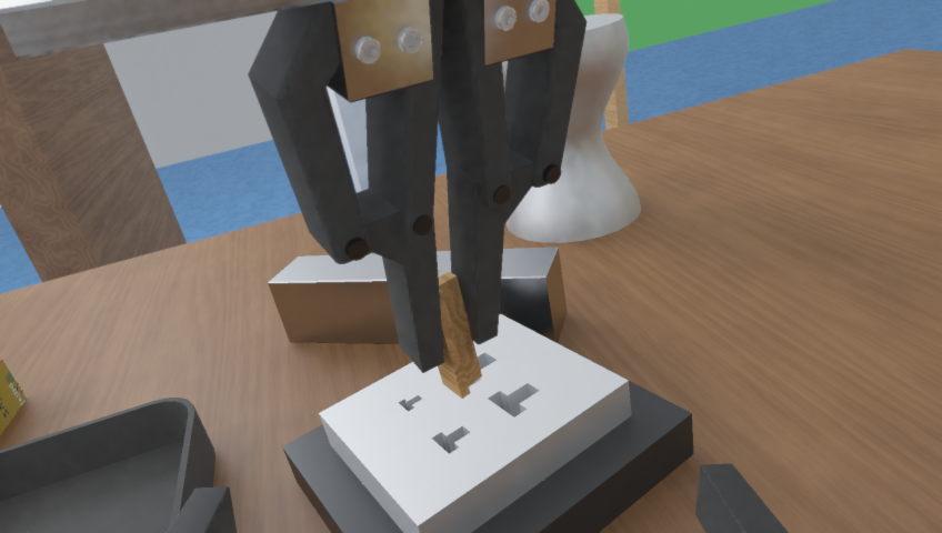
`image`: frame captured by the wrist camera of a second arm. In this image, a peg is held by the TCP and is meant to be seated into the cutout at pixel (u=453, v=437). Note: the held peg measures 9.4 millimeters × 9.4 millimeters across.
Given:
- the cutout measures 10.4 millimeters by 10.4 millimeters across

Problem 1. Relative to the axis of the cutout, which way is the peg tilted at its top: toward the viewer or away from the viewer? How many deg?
toward, 4°

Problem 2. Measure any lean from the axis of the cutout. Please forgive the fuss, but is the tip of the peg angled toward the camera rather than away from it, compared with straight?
No

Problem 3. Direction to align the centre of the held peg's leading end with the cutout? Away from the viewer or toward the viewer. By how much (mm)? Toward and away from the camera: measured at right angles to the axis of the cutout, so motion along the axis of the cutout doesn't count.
away, 12.4 mm

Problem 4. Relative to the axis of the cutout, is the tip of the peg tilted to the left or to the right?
right

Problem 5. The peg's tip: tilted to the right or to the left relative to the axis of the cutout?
right

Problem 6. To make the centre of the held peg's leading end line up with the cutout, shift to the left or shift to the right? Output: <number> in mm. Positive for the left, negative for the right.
+7.4

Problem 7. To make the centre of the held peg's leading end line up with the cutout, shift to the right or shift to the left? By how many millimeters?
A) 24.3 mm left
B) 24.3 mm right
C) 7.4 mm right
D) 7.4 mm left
D
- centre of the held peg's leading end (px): (465, 382)
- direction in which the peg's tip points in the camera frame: [0.20, 0.85, 0.49]
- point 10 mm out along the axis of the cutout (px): (447, 412)
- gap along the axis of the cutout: 28.1 mm
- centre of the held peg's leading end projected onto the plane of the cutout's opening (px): (483, 457)
